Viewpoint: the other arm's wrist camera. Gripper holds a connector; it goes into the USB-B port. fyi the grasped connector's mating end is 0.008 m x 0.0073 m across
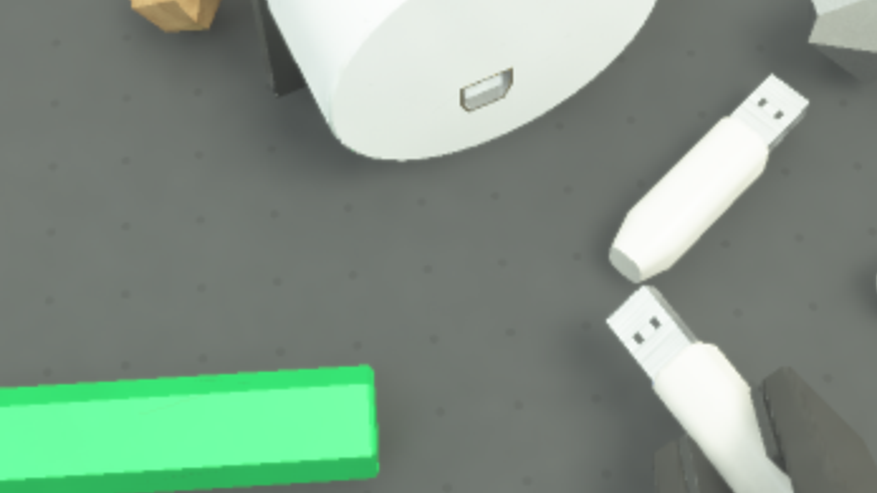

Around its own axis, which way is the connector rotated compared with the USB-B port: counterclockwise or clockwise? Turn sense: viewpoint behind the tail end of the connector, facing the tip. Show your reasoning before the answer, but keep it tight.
Across its tip, its midline runs from (615, 321) to (652, 286)
Matched to the USB-B port, that would run from (612, 317) to (655, 290)
So it's rolled about 34° counterclockwise
So: counterclockwise
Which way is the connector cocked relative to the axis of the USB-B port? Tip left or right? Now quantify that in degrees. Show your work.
Tip at (634, 303)
30 mm back along its center line: (759, 460)
If it were straight, that would be at (734, 477)
The difference has a component of 30.2 px right
At about 6.99 px/mm, that's 30.2 / 6.99 = 4.3 mm
Its tail end leans asin(4.3 / 30) = 8° that way, so its tip points left
So: left, 8°
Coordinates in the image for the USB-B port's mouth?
(486, 91)
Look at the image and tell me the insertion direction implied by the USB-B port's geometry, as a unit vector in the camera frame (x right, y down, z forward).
[-0.44, -0.79, 0.43]
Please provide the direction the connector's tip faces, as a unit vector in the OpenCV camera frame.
[-0.55, -0.70, 0.45]
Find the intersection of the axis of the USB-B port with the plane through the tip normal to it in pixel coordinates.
(612, 314)
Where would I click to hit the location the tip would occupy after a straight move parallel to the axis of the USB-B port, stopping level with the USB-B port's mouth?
(506, 82)
